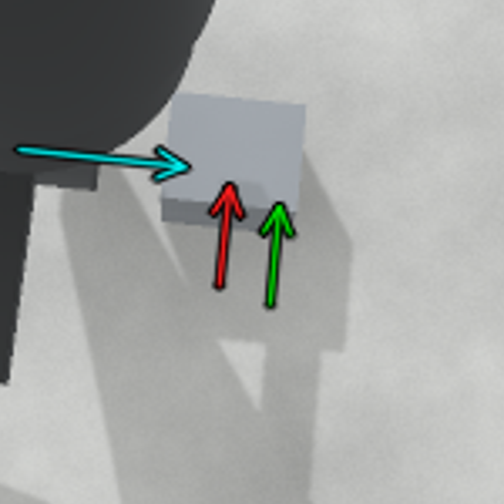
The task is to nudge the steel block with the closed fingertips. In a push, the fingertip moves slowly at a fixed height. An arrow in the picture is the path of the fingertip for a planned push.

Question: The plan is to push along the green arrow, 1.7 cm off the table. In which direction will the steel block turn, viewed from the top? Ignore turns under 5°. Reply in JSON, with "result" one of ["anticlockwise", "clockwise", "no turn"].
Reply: {"result": "anticlockwise"}
